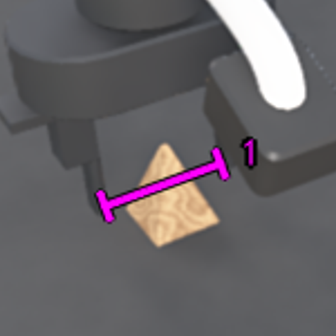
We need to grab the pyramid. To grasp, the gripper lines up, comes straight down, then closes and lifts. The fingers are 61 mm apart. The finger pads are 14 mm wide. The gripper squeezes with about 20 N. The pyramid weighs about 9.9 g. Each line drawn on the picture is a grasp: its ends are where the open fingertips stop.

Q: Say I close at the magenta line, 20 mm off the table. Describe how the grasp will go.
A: It's held firmly, and lifts cleanly.
